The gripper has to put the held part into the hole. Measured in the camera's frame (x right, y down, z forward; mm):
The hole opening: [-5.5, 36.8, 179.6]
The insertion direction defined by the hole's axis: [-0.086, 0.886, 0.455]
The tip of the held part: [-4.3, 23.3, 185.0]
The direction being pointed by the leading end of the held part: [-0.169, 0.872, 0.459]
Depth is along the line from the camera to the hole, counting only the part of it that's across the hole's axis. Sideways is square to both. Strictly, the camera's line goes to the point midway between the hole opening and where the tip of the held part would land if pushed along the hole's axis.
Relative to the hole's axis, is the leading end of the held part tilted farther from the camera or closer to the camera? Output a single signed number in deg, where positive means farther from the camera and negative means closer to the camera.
0
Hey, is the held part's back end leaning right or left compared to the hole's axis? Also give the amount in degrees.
5° right
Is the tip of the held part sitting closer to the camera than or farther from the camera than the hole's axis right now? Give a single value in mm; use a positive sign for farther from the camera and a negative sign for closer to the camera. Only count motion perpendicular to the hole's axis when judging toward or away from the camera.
11.0
